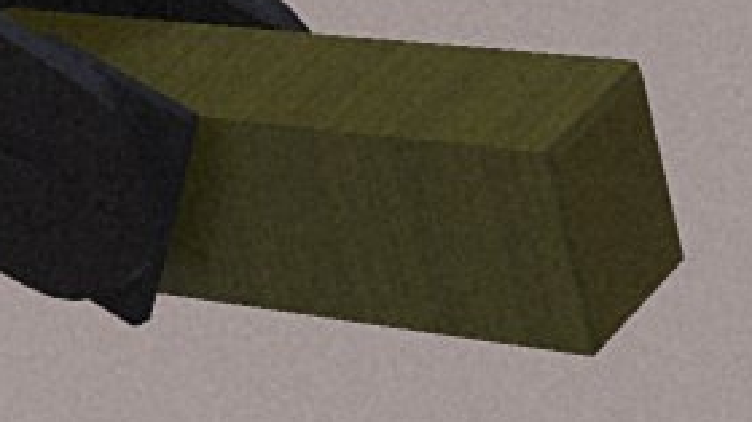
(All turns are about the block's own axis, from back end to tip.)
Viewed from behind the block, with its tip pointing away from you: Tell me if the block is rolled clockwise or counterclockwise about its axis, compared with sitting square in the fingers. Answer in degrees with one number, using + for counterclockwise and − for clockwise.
-12.5

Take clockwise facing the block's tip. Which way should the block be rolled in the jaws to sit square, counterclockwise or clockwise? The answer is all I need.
clockwise

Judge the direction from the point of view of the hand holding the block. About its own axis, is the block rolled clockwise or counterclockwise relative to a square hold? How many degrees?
12.5° clockwise

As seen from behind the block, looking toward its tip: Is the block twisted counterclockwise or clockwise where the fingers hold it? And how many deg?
12.5° clockwise
